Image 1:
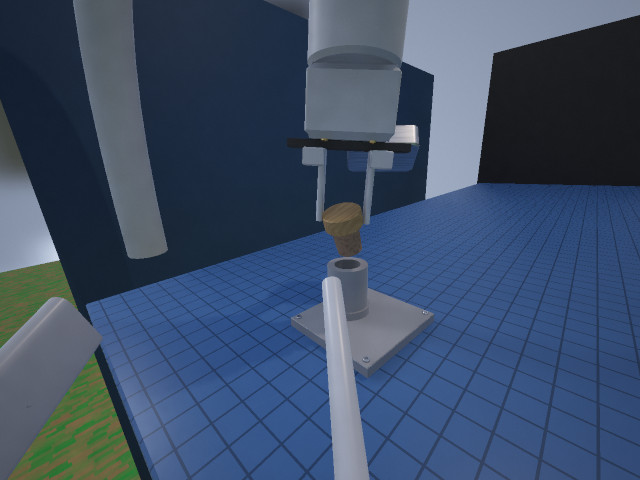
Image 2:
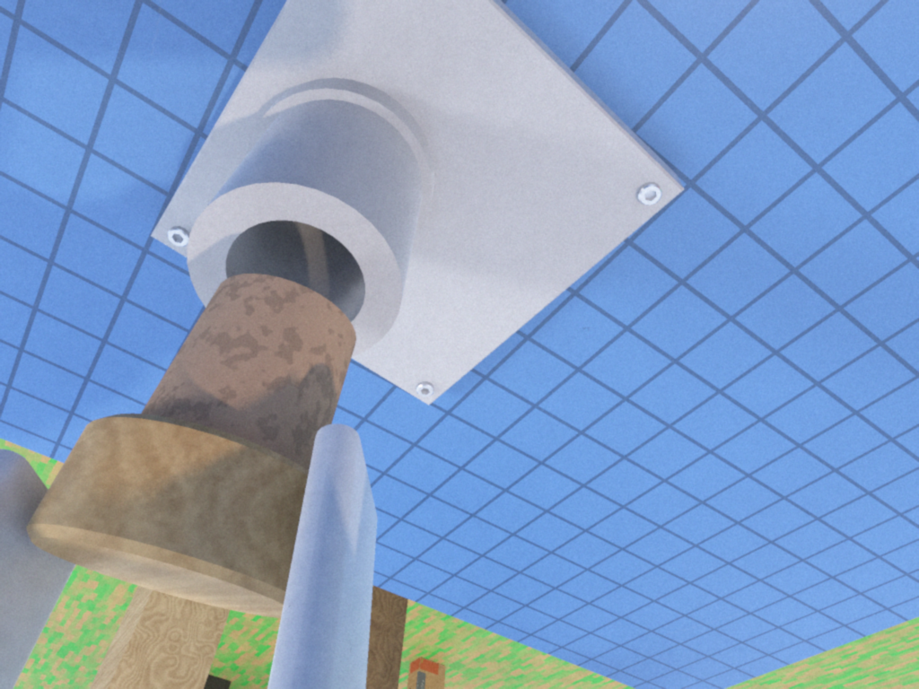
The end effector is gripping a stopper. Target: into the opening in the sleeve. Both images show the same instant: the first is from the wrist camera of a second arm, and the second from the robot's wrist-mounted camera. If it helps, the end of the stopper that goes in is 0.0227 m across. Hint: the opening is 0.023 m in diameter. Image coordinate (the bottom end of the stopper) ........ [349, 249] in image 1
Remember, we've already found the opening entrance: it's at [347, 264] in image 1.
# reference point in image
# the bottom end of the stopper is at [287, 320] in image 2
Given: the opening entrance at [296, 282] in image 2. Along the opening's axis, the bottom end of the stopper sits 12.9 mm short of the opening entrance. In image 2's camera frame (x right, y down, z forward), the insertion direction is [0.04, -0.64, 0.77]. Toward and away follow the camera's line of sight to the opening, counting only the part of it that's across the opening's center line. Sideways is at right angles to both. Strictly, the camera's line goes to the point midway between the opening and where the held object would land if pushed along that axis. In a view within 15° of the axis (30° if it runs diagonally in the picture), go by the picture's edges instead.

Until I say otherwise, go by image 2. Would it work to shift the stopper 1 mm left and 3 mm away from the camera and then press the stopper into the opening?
No. Swing the stopper's back end 20° towards the camera, pivoting on its leading end. Then make that move, and push it straight in.
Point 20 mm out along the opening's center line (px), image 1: [347, 242]
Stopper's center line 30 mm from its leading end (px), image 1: [342, 219]
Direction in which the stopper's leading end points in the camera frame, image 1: [0.24, 0.80, 0.54]
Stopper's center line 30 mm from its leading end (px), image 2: [198, 519]
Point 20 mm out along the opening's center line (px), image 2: [260, 362]
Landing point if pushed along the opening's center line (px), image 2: [307, 272]
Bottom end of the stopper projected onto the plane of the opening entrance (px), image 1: [350, 263]
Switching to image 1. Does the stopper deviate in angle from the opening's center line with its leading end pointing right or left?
Right
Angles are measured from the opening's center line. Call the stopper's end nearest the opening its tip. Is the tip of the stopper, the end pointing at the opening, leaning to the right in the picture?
Yes
